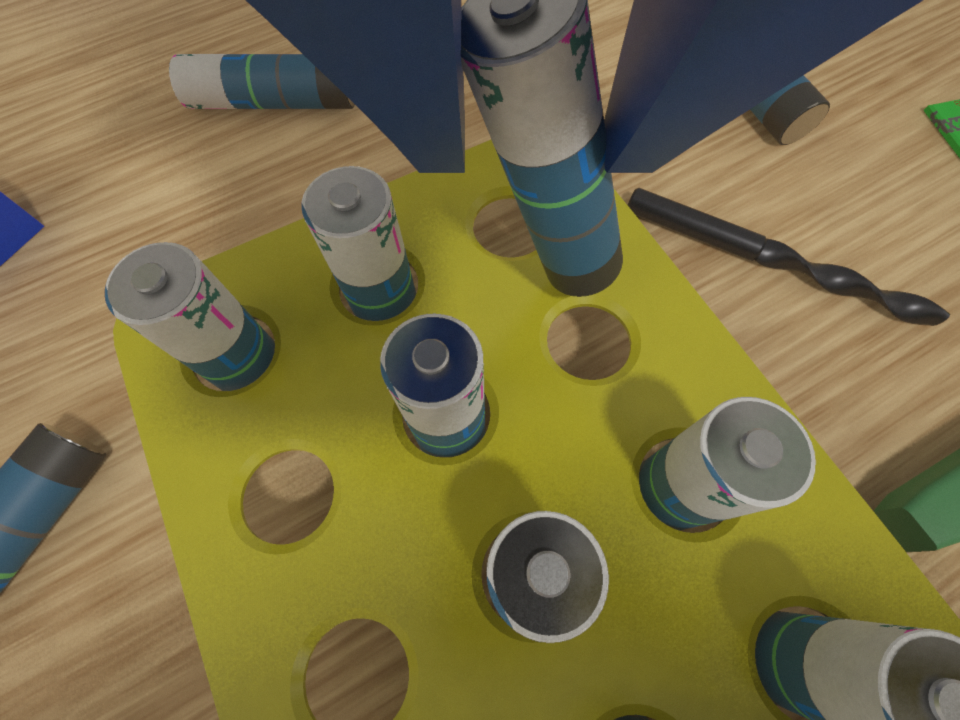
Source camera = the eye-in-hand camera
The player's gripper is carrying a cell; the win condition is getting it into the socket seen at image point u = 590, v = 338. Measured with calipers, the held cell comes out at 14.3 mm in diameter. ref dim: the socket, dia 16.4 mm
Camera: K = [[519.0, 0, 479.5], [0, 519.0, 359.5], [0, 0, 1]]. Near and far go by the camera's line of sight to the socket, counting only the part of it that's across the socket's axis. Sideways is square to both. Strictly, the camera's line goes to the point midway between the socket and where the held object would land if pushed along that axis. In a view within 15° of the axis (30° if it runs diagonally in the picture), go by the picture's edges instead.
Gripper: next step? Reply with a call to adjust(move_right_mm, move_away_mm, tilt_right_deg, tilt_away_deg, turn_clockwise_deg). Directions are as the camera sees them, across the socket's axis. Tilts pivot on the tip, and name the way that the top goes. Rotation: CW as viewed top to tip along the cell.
adjust(5.8, -10.1, 16, 7, 0)

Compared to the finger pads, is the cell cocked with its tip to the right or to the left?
right

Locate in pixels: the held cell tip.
[583, 263]

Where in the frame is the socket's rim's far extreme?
[601, 303]

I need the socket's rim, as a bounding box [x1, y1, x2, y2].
[547, 301, 632, 377]

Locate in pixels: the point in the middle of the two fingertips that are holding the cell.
[534, 151]

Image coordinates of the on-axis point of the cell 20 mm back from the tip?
[565, 195]

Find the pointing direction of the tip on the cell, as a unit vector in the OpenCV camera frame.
[0.32, 0.35, 0.88]

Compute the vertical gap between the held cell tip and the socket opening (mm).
8

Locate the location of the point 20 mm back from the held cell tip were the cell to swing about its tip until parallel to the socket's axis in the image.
[605, 190]

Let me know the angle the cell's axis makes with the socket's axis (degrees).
17
